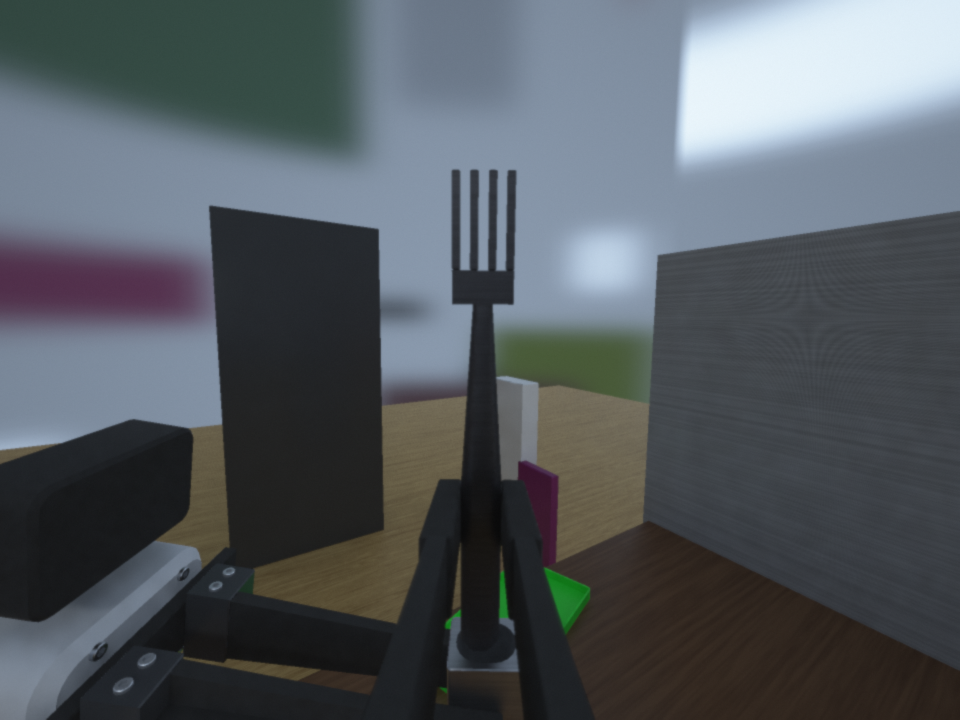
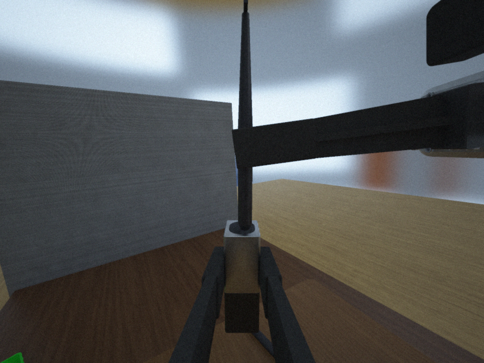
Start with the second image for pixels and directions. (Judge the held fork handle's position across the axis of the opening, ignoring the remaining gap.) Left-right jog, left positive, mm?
1.9 mm

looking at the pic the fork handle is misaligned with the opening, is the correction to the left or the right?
to the left

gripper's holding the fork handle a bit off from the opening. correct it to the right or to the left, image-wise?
to the left

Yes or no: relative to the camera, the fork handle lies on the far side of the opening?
No
